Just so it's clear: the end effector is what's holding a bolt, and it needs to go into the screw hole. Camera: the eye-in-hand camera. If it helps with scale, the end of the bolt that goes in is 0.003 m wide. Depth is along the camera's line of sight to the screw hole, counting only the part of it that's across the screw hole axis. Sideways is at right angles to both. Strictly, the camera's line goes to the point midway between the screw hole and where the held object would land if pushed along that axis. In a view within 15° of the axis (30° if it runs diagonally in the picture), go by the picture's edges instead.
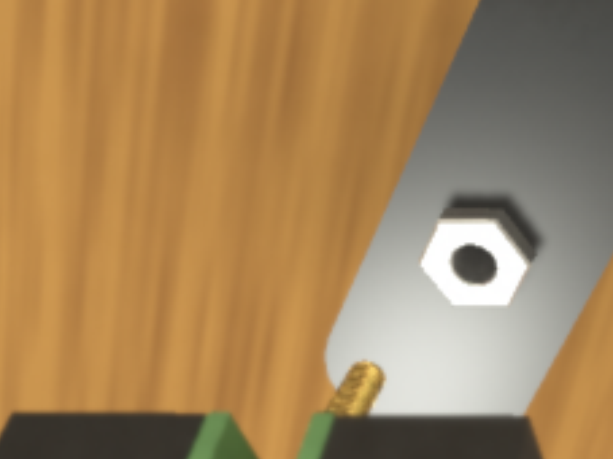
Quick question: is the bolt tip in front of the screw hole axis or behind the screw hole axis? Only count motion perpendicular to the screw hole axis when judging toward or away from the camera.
in front

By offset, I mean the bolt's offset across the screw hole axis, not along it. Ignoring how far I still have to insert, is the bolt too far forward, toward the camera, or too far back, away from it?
It's too far forward.

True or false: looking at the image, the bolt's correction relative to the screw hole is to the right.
True
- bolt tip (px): (367, 375)
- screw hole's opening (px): (473, 265)
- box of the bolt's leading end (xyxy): [348, 359, 386, 390]
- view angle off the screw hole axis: 31°
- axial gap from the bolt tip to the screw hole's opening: 30.2 mm
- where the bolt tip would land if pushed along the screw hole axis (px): (464, 217)
